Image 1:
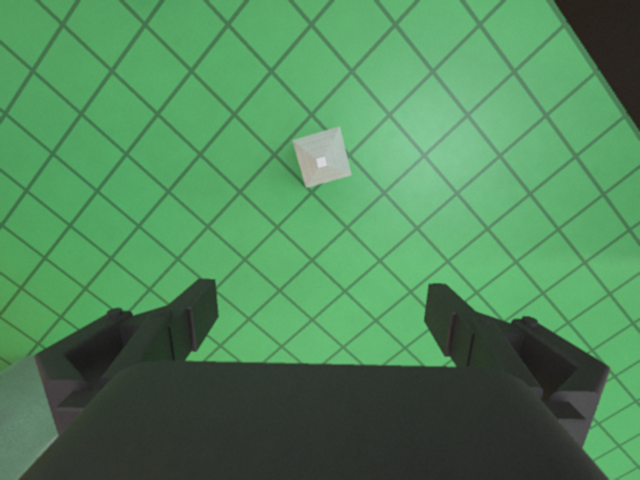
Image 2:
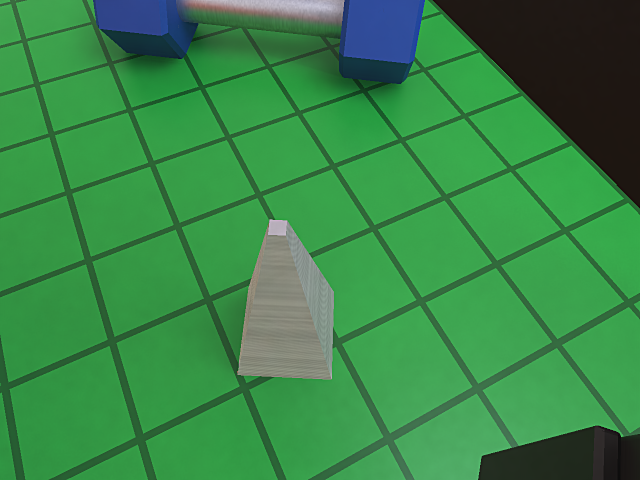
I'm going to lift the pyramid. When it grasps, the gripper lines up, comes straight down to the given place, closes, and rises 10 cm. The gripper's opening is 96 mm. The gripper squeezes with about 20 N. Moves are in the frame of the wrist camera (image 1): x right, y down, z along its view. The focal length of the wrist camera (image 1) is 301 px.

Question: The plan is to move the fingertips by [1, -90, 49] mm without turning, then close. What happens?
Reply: It's held firmly, and lifts cleanly.
